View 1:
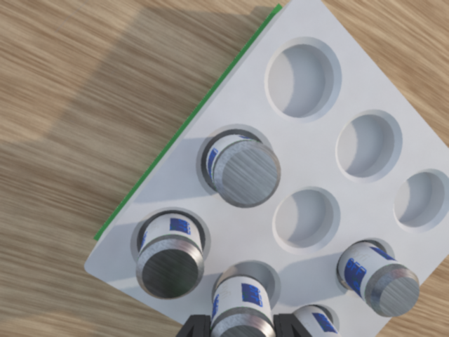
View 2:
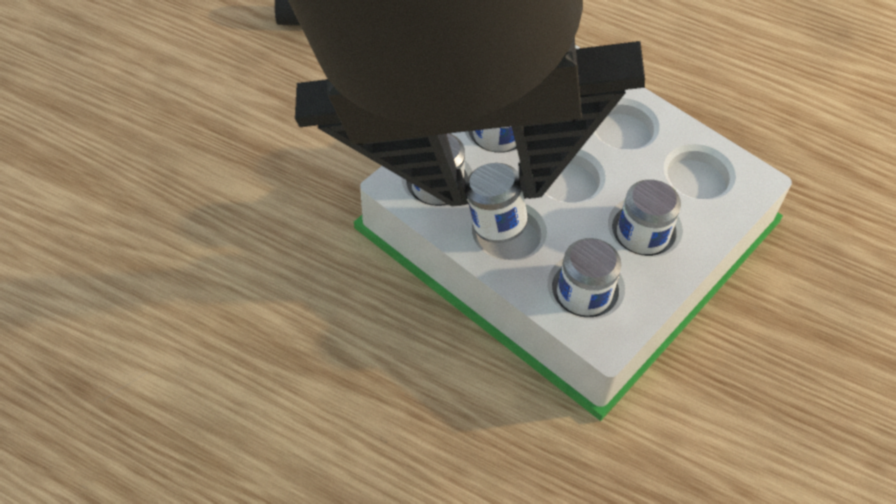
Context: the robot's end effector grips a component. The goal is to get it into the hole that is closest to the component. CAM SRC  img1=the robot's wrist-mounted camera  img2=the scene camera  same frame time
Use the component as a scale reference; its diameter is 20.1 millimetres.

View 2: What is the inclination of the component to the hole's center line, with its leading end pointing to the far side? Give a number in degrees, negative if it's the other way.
-3
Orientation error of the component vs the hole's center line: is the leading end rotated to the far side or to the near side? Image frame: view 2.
near side
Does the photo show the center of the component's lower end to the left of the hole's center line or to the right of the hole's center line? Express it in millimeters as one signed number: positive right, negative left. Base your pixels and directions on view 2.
-3.1
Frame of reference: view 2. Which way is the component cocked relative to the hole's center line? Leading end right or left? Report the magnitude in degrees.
12° right
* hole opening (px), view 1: (247, 292)
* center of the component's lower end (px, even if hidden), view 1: (240, 295)
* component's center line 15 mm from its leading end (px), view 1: (242, 323)
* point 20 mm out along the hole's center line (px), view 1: (263, 333)
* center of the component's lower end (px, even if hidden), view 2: (501, 225)
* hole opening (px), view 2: (509, 229)
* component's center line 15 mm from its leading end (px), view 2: (496, 199)
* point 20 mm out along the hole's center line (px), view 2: (513, 197)
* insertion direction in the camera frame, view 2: [-0.02, 0.56, 0.83]
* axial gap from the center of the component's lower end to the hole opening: 1.9 mm
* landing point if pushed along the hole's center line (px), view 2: (501, 228)
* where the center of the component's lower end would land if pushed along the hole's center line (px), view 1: (239, 292)
